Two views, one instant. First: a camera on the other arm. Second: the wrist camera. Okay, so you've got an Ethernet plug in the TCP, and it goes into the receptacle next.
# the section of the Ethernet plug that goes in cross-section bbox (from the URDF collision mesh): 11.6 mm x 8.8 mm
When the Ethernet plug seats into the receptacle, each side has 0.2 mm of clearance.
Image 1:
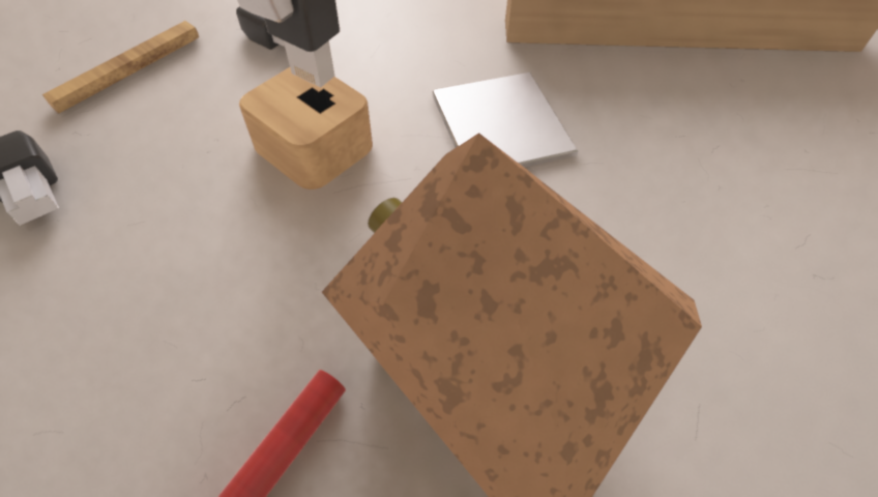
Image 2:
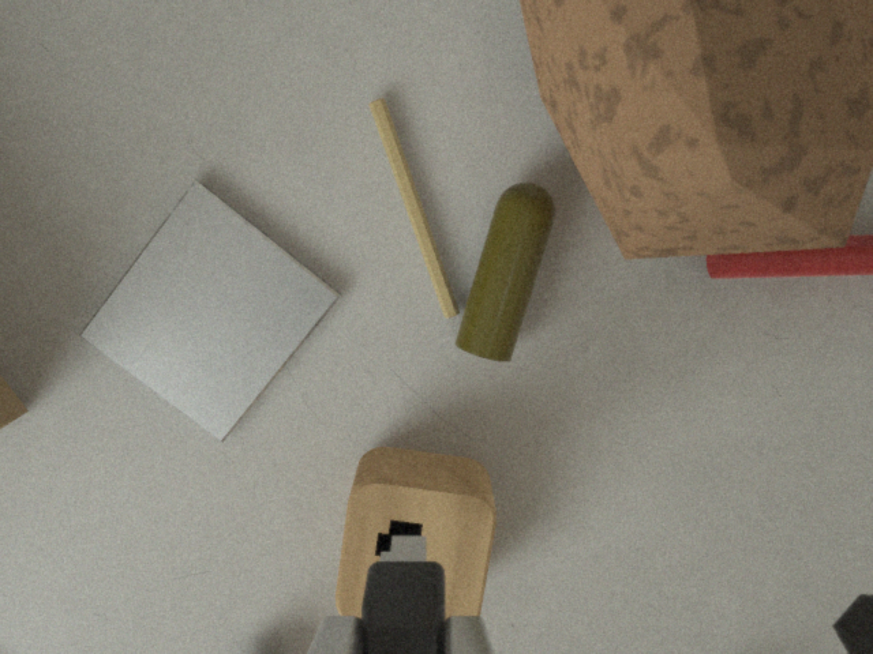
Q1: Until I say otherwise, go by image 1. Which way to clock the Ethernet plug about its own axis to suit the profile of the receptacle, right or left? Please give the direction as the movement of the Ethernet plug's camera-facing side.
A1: left

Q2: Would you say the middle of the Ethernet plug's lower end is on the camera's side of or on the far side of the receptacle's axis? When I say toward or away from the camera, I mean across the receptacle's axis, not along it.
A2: camera's side

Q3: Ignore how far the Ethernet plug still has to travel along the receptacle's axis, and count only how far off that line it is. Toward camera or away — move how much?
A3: 4 mm away from the camera.

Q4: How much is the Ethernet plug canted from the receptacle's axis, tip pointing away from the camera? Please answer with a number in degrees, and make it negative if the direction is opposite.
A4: 0
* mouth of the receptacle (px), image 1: (316, 100)
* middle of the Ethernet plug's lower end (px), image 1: (313, 75)
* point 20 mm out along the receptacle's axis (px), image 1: (304, 48)
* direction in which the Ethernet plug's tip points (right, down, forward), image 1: [-0.02, 0.58, 0.81]
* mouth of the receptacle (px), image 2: (402, 547)
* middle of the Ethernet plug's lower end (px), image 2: (409, 563)
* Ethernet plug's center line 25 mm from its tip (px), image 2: (404, 639)
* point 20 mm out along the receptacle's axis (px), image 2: (398, 598)
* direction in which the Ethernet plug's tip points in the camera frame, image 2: [0.00, -0.20, 0.98]
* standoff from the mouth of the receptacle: 13 mm
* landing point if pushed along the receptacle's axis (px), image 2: (411, 532)
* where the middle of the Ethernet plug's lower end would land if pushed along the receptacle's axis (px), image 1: (320, 107)
